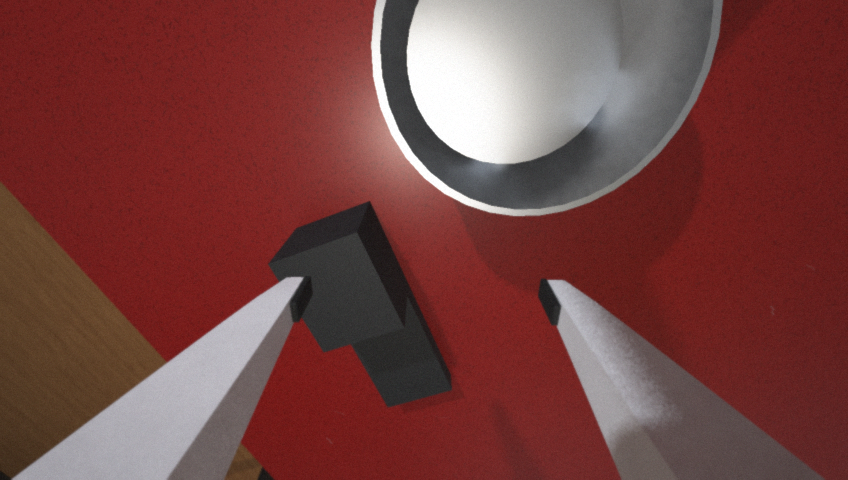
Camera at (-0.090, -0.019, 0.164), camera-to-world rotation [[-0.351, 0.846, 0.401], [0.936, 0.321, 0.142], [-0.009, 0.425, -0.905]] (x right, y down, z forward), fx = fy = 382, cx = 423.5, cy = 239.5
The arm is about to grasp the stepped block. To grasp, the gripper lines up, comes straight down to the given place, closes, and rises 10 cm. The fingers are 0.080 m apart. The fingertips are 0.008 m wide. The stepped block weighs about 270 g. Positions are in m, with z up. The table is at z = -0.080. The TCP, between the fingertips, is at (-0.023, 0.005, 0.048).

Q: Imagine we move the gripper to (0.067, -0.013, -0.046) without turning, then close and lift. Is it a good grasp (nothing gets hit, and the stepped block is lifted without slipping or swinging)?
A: Yes.
